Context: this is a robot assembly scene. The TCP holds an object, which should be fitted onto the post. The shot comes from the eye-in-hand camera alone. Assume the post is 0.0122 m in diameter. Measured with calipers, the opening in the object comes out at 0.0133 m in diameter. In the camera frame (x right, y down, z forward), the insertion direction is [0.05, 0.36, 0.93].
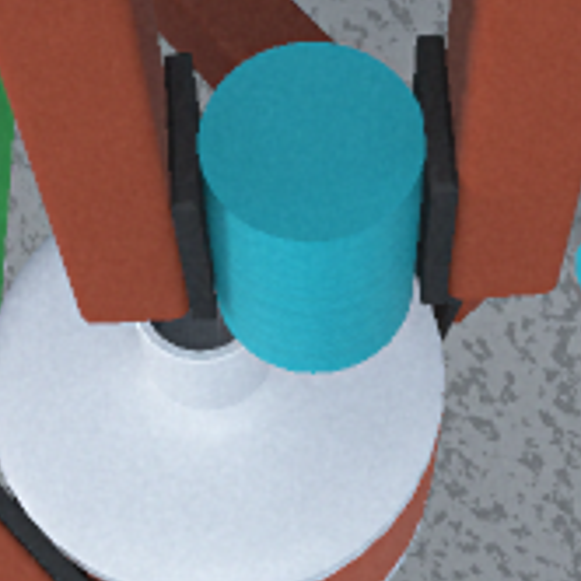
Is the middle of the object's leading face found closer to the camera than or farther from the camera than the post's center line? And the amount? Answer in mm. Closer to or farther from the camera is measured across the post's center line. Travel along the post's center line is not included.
Closer, 1 mm
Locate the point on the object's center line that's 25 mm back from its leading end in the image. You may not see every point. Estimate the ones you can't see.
(311, 140)
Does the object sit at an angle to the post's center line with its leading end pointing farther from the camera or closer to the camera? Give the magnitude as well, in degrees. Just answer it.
Closer, 2 degrees
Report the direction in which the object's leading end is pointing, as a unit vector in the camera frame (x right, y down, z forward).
[0.05, 0.39, 0.92]
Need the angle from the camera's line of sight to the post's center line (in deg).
23 degrees
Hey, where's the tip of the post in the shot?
(201, 298)
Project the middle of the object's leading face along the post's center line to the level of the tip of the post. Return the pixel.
(314, 296)
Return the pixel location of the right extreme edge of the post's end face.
(270, 292)
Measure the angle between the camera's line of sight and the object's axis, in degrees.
25 degrees
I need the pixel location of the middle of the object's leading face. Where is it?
(314, 284)
